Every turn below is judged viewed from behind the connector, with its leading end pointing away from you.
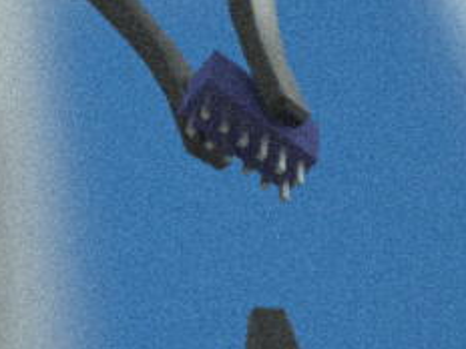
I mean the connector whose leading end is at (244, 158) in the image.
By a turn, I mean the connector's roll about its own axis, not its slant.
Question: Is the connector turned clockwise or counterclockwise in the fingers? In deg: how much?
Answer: clockwise, 18.3°
